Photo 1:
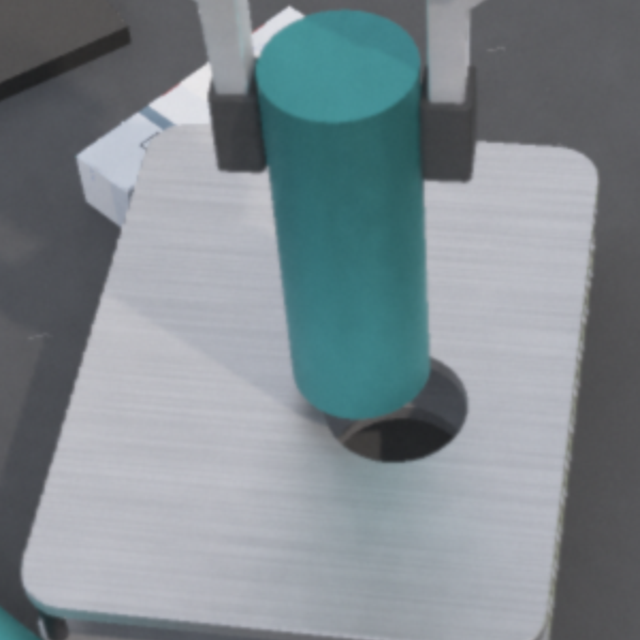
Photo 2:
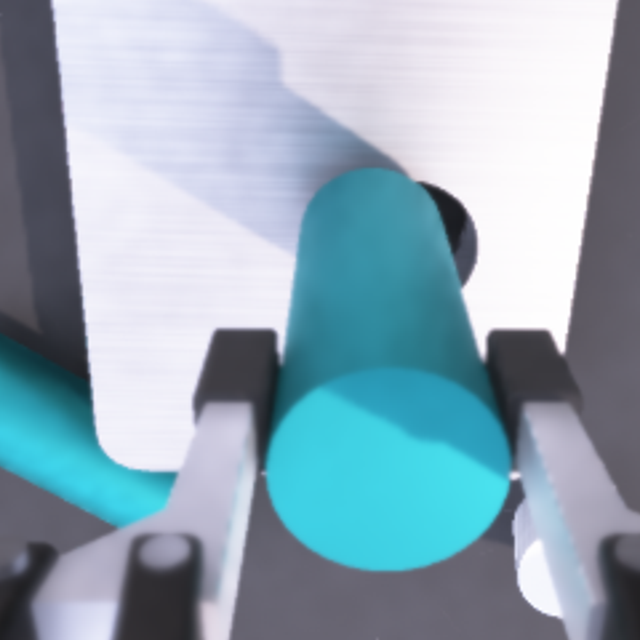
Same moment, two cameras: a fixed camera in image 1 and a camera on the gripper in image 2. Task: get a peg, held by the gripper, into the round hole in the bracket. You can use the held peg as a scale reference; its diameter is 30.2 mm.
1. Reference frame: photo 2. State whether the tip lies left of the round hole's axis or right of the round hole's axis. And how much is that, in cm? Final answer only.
Left, 0.7 cm
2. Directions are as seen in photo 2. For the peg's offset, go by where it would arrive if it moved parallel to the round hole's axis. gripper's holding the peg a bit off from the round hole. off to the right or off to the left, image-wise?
to the left
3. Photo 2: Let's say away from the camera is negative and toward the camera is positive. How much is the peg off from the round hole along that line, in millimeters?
+6 mm
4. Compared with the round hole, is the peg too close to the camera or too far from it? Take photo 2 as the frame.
Too close
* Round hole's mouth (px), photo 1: (396, 405)
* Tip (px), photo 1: (361, 364)
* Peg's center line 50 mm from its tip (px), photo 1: (348, 201)
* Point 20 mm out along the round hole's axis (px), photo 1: (392, 346)
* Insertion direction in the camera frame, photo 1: [0.07, 0.58, 0.81]
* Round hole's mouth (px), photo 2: (406, 250)
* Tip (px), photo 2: (371, 238)
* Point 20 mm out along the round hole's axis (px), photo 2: (413, 286)
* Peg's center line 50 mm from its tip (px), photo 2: (379, 345)
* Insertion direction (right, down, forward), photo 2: [0.00, -0.43, 0.90]
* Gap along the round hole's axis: 0.7 cm
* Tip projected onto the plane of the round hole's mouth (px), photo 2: (370, 227)
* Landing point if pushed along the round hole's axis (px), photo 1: (362, 384)
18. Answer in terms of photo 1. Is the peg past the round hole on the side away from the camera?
Yes
